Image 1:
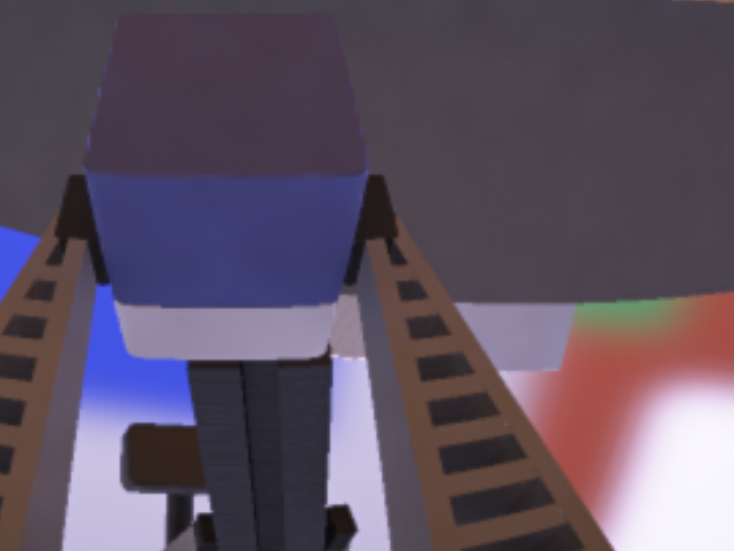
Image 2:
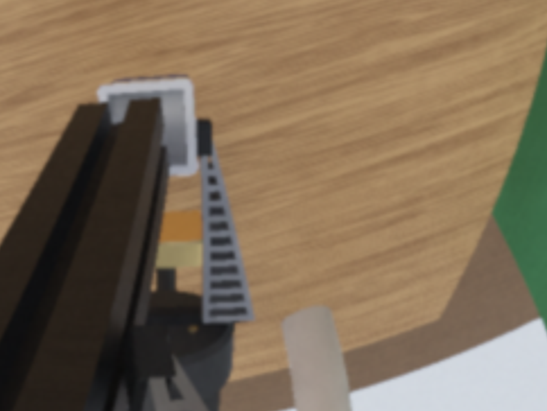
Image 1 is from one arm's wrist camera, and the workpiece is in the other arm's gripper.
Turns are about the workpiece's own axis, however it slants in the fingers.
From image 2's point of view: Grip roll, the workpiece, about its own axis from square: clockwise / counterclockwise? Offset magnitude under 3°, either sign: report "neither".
Counterclockwise
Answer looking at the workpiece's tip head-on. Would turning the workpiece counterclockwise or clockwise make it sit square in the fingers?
Counterclockwise
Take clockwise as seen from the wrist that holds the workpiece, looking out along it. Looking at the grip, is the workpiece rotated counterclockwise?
Yes
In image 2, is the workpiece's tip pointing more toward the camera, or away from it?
Away
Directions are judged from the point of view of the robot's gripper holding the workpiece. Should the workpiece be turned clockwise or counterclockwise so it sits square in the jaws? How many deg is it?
Clockwise, 12°
